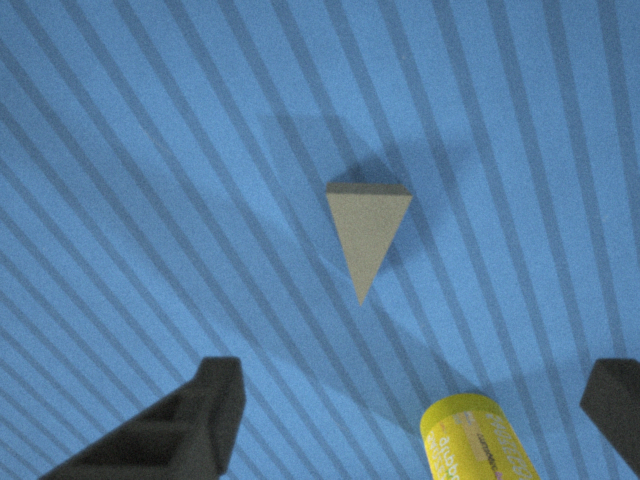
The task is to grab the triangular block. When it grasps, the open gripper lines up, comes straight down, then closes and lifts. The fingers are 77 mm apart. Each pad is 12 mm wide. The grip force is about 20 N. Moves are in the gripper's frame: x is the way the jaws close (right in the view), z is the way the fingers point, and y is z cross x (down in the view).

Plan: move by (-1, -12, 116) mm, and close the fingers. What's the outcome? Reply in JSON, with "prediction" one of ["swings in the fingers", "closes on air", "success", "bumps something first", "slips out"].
{"prediction": "success"}

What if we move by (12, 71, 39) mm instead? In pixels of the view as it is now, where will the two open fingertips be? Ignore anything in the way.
(313, 437) and (501, 440)

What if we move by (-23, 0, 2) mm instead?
(150, 373) and (476, 375)

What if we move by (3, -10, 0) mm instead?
(253, 347) and (612, 348)

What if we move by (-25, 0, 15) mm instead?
(165, 337) and (448, 338)

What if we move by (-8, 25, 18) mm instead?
(241, 397) and (493, 399)
